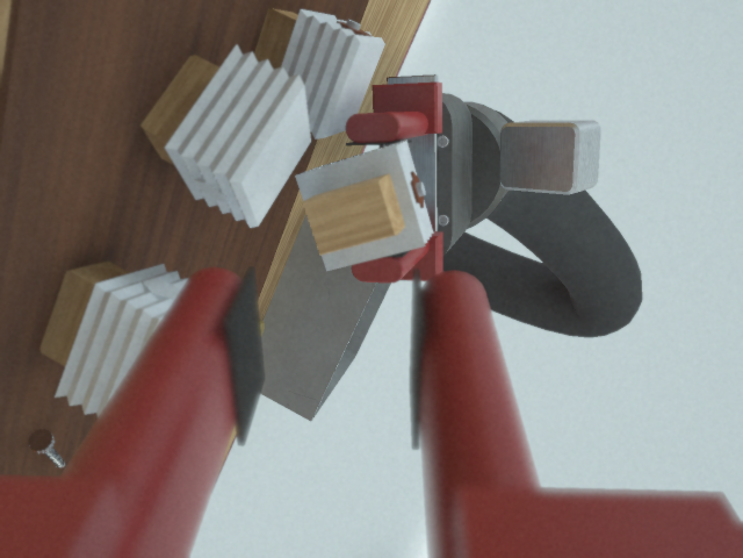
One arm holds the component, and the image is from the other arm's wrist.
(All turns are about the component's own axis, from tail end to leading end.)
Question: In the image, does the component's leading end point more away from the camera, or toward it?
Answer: toward
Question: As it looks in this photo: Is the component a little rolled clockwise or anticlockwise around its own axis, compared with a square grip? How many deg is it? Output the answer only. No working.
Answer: anticlockwise, 15 degrees
